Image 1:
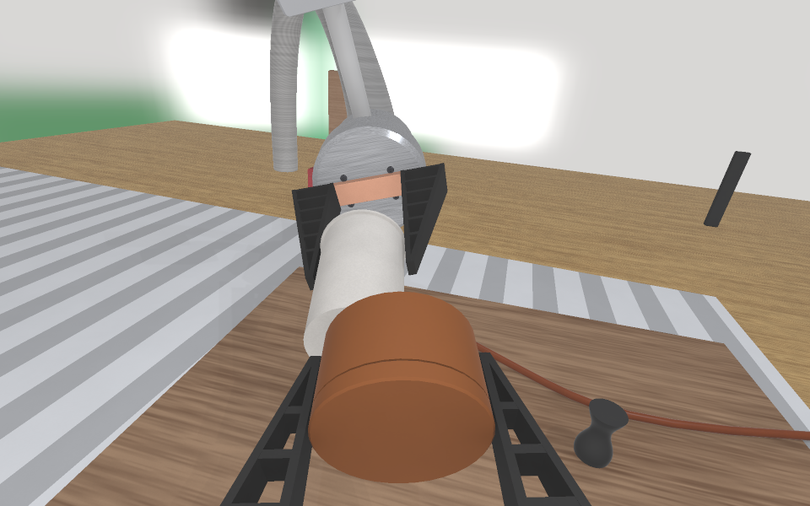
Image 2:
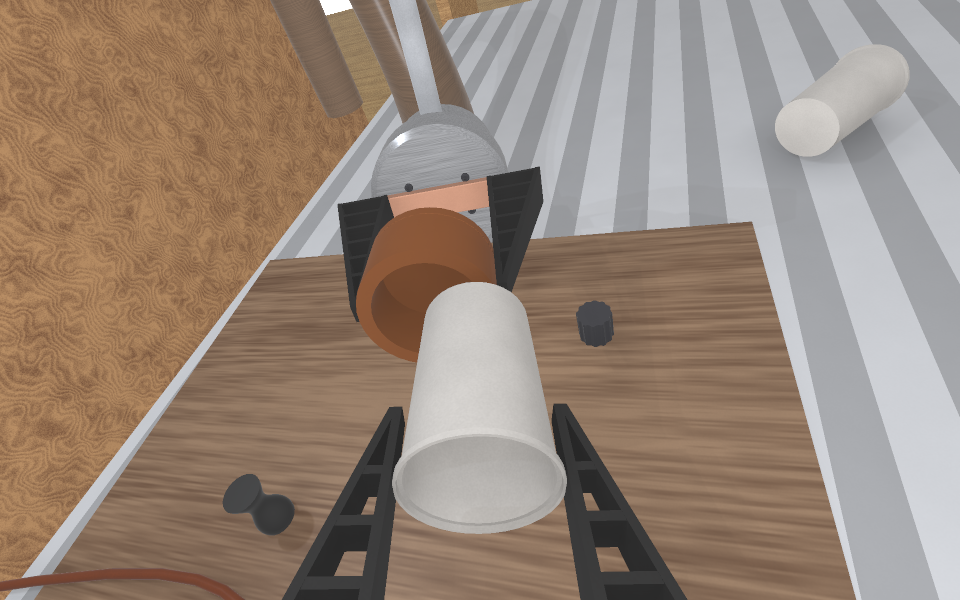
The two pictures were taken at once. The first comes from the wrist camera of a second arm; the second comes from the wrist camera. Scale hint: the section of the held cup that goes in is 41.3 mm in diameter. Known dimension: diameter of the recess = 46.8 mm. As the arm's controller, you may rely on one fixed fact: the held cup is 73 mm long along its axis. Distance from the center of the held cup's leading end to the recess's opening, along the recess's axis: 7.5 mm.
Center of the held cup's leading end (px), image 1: (353, 344)
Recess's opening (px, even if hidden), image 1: (399, 349)
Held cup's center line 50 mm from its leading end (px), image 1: (361, 272)
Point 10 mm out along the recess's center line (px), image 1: (399, 331)
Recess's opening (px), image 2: (428, 311)
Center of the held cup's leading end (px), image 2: (476, 324)
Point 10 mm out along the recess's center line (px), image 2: (426, 327)
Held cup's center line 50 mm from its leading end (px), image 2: (478, 424)
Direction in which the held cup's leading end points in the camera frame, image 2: [-0.01, -0.61, 0.80]
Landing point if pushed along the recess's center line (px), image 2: (475, 313)
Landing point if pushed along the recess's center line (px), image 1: (352, 358)
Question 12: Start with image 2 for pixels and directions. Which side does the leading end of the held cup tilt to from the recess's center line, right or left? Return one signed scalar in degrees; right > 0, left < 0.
0
